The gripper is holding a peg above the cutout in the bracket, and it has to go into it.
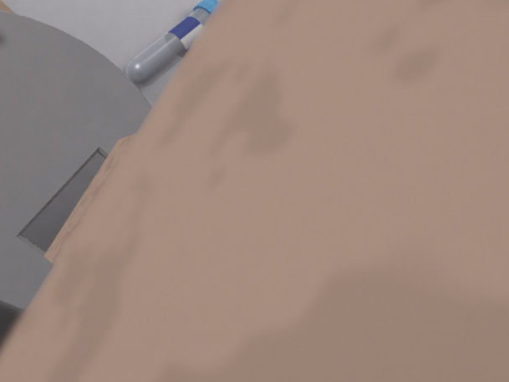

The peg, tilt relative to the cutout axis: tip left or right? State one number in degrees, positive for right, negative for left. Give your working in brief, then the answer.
Tip at [108, 208]
50 mm back along its center line: [191, 218]
If it were straight, that would be at [188, 229]
The difference has a component of 2.6 px right
At about 5.92 px/mm, that's 2.6 / 5.92 = 0.4 mm
Its back end leans asin(0.4 / 50) = 0° that way
Answer: 0
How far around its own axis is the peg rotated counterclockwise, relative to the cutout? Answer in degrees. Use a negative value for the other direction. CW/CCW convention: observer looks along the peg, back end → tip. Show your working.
Across its tip, its midline runs from [71, 268] to [141, 154]
Matched to the cutout, that would run from [62, 263] to [148, 160]
So it's rolled about 9° counterclockwise
Answer: 9
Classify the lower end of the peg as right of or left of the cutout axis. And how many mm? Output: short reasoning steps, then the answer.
Tip at [108, 208], cutout at [81, 205]
Gap along the axis ≈ 29.9 mm
Pushed straight in, it lands at [84, 201]
Its miss has a component of 3.0 px right
Scale that way ≈ 3.4 px/mm
Offset = 3.0 / 3.4 = 0.9 mm
Answer: right, 0.9 mm
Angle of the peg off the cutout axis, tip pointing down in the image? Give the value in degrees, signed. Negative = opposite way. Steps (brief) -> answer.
Tip at [108, 208]
50 mm back along its center line: [191, 218]
If it were straight, that would be at [188, 229]
The difference has a component of 11.4 px up in the image
At about 6.5 px/mm, that's 11.4 / 6.5 = 1.8 mm
Its back end leans asin(1.8 / 50) = 2° that way, so its tip points down in the image
Answer: 2
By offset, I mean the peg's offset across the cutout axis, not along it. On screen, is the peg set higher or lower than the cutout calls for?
higher
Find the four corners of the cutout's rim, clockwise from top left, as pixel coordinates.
[99, 150], [133, 179], [61, 264], [21, 235]
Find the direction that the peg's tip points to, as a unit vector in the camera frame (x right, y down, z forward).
[-0.55, 0.12, 0.83]
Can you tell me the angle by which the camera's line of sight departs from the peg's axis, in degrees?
15°
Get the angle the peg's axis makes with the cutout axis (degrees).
2°
